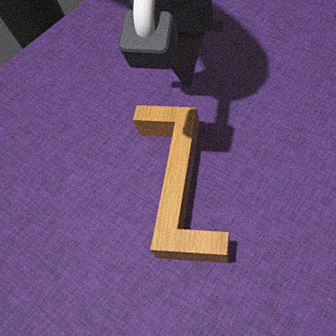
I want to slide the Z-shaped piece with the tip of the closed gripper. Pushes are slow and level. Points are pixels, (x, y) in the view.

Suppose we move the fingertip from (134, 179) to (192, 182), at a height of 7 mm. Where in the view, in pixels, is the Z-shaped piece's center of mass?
(178, 177)

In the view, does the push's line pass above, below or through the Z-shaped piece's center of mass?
Through it

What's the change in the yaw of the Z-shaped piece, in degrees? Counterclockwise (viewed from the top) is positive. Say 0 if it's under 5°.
0
